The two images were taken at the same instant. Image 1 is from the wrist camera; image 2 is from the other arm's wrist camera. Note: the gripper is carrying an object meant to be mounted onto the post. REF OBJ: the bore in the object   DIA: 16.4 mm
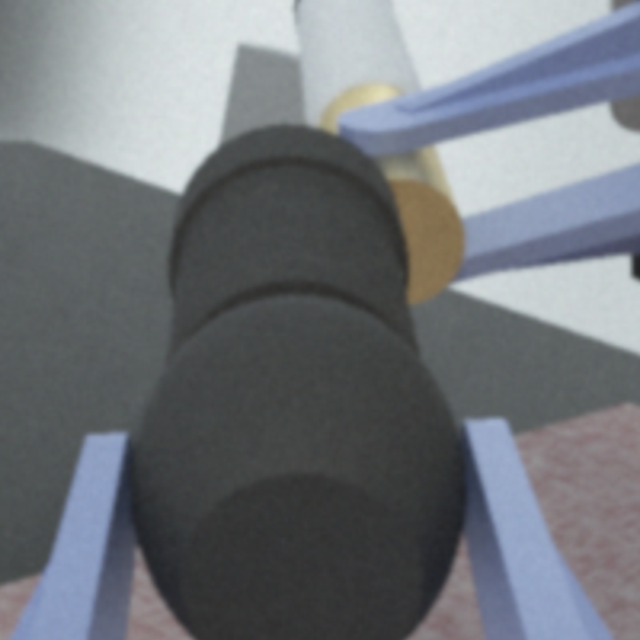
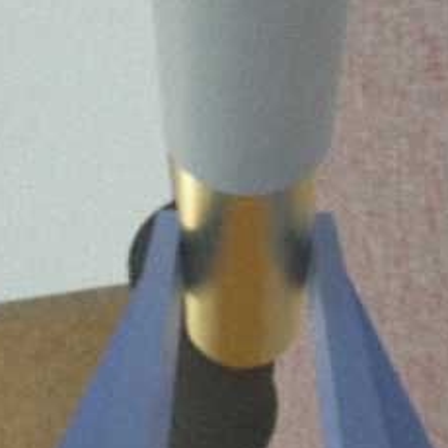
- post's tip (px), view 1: [397, 243]
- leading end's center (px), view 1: [287, 232]
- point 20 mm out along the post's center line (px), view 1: [413, 313]
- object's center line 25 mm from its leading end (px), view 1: [291, 323]
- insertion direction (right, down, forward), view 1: [0.01, -0.36, 0.93]
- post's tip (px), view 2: [243, 313]
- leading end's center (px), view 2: [210, 260]
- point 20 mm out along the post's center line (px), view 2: [242, 376]
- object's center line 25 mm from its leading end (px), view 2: [211, 337]
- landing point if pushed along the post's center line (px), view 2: [209, 233]
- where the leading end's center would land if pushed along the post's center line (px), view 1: [286, 209]
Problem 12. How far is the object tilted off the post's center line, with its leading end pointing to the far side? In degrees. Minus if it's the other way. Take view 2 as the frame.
0
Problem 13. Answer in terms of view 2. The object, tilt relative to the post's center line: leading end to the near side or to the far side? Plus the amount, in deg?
0°
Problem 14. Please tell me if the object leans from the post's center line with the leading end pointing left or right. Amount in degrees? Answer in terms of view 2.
1° right
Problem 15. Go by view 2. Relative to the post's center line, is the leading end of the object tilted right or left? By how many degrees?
1° right
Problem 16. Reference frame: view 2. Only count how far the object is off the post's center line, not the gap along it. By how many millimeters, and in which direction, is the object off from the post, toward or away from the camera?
12.1 mm away from the camera
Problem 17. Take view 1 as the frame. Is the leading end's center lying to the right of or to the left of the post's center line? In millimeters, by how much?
11.6 mm left
